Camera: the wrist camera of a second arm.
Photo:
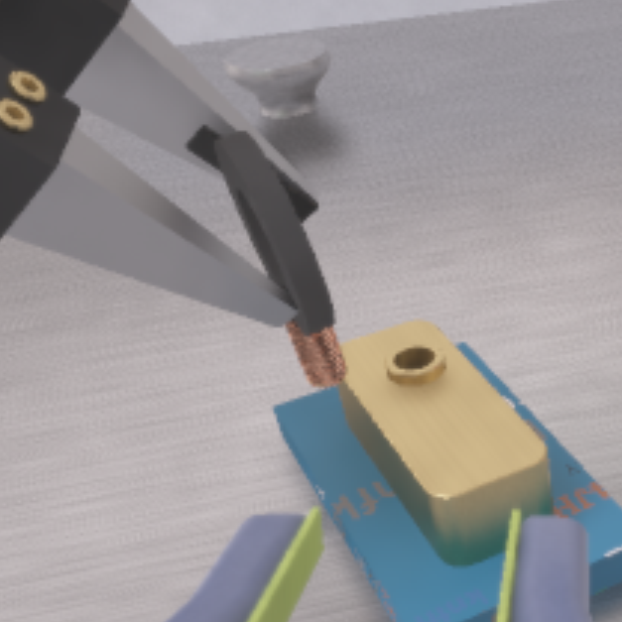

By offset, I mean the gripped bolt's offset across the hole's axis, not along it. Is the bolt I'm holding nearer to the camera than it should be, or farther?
It's nearer than it should be.
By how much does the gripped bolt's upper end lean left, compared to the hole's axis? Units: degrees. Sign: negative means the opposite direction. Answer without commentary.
3
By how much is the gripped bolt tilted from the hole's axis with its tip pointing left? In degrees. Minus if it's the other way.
-3
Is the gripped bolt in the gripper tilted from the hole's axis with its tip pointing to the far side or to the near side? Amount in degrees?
Far side, 12°
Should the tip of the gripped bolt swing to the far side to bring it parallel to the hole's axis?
No
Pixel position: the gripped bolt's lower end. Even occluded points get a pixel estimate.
(327, 373)
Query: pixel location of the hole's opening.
(414, 358)
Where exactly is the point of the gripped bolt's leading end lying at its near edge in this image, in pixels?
(330, 387)
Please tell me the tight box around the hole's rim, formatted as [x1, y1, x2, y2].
[393, 346, 435, 370]
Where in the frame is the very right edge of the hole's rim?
(435, 354)
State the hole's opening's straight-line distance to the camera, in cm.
27.0 cm
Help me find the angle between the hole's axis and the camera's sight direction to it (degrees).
58°
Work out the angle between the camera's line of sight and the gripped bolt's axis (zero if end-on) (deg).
46°
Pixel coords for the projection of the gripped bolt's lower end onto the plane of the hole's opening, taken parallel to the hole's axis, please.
(332, 393)
